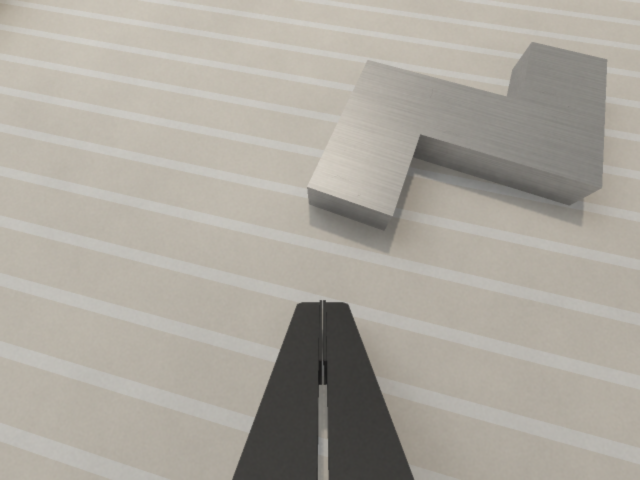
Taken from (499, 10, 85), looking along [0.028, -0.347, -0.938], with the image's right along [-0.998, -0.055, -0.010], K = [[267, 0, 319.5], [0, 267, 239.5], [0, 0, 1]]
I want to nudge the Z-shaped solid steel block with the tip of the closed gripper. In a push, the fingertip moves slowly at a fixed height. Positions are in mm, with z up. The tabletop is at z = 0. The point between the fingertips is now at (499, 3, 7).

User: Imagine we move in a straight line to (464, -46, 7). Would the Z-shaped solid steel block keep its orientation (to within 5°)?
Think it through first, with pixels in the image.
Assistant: The push goes from (322, 311) to (432, 171).
In the image, it goes mostly up.
The center of mass is at (463, 129).
The push's line passes through the center of mass.
Pushing up, through the center of mass, slides it with almost no turn.
Answer: Yes.
